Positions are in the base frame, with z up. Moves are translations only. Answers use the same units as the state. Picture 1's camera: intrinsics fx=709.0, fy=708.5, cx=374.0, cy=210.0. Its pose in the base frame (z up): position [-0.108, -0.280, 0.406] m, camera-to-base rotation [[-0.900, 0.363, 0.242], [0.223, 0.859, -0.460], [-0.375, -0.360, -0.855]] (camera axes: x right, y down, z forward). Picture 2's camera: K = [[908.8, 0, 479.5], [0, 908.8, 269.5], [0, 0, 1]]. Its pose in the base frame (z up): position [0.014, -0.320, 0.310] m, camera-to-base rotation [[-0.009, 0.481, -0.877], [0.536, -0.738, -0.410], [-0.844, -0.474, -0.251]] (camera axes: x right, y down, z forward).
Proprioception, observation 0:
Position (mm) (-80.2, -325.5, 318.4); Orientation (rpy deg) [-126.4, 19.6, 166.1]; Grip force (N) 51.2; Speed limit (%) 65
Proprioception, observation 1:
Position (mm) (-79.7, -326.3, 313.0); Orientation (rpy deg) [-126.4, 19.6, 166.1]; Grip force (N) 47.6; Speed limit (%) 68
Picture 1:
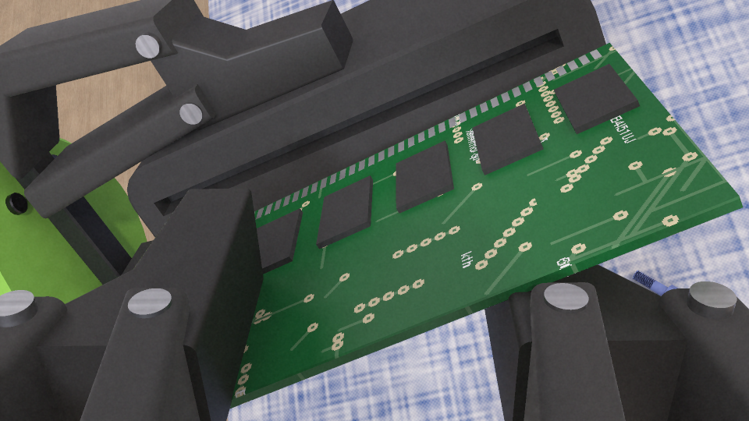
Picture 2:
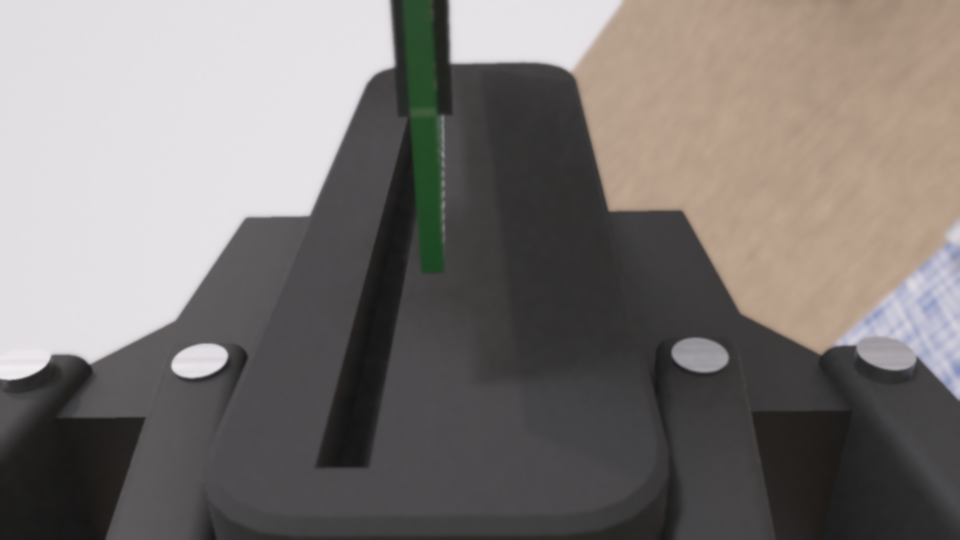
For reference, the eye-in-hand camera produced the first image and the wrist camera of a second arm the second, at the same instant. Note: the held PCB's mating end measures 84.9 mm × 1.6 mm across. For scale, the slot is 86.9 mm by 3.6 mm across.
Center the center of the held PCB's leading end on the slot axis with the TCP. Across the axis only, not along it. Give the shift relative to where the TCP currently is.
(7.2, -2.0, 3.0)

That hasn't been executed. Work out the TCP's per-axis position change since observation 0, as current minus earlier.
(0.5, -0.8, -5.4)

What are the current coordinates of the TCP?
(-79.7, -326.3, 313.0)
